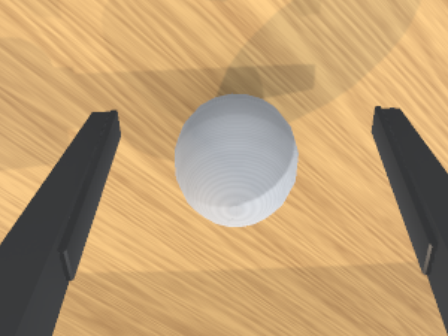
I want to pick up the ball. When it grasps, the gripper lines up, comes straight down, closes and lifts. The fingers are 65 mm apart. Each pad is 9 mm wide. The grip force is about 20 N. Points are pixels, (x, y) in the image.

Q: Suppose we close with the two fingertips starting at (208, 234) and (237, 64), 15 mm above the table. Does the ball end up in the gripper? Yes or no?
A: Yes
